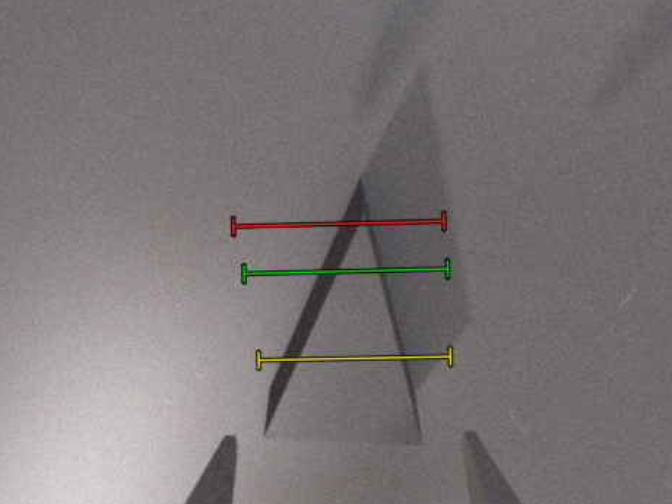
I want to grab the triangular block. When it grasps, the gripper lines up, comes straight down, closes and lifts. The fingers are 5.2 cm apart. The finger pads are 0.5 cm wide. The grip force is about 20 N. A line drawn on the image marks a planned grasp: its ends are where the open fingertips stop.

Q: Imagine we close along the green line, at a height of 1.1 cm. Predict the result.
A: It's held firmly, and lifts cleanly.
